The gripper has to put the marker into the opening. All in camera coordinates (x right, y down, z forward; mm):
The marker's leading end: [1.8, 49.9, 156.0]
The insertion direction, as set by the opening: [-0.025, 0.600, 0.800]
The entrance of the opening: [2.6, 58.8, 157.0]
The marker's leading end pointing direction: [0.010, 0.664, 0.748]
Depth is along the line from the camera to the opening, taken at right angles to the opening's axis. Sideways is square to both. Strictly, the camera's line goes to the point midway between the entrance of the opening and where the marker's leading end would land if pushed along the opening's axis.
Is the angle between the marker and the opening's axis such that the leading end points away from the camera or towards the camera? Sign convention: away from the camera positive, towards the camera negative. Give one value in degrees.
-4
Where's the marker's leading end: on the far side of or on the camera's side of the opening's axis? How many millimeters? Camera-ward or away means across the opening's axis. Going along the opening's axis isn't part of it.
Far side, 6.3 mm
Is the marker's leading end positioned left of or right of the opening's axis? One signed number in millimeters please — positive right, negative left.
-1.7
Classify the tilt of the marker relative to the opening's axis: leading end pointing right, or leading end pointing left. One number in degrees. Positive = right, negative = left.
+3
